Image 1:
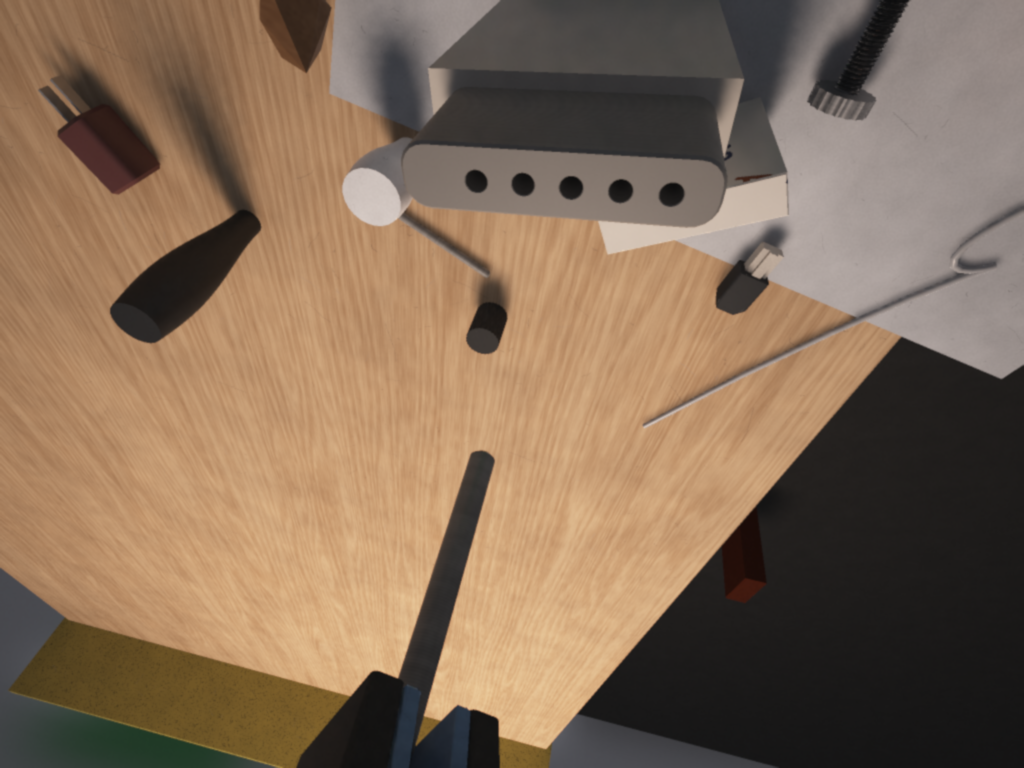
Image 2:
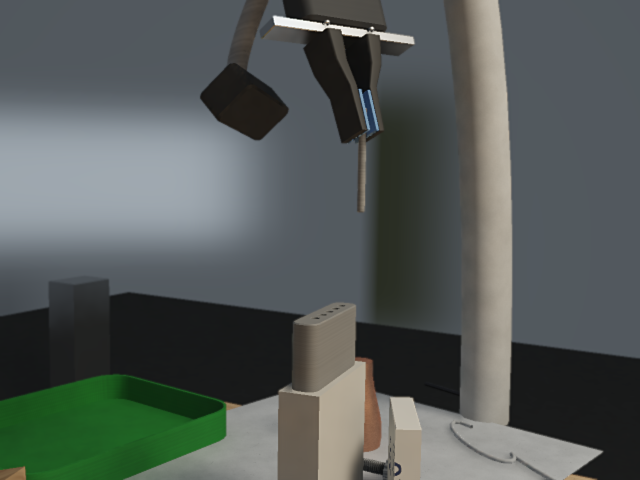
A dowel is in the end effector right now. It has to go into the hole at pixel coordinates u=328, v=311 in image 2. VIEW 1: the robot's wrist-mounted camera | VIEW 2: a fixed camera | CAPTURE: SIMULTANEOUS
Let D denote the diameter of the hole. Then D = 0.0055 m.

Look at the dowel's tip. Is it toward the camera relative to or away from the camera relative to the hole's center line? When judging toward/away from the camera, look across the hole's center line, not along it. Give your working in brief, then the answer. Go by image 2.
Image 2: leading end at x=360, y=212, hole at x=328, y=311
Image 1: leading end at x=483, y=455, hole at x=571, y=187
Let g be the gap along the axis, d the offset away from image 2's camera, and s the offset to the right in image 2
s ≈ 18.4 mm
In image 2 it looks 59.9 mm out along the axis: 0.98 g + 0.19 d = 59.9
In image 1 it looks -2.2 mm across the axis (right is positive): 0.85 d + 0.52 s = -2.2
Solving: g = 63.8 mm, d = -13.8 mm
=> toward

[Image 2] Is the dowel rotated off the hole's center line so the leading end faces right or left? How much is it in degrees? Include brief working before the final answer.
Leading end at x=360, y=212
30 mm back along its center line: x=361, y=162
If it were straight, that would be at x=361, y=162
The difference has a component of 0.0 px left
At about 1.67 px/mm, that's 0.0 / 1.67 = 0.0 mm
Its rear end leans asin(0.0 / 30) = 0° that way
=> 0°

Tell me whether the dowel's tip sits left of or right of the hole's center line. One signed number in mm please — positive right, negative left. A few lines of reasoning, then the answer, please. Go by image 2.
Leading end at x=360, y=212, hole at x=328, y=311
Gap along the axis ≈ 63.8 mm
Pushed straight in, it lands at x=358, y=316
Its miss has a component of 29.6 px right
Scale that way ≈ 1.61 px/mm
Offset = 29.6 / 1.61 = 18.4 mm
=> 18.4
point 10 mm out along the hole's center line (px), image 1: x=565, y=207
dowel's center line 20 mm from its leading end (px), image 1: x=453, y=555
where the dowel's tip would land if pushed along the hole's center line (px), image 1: x=540, y=266

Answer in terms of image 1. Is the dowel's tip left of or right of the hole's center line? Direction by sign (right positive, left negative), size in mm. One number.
-1.8
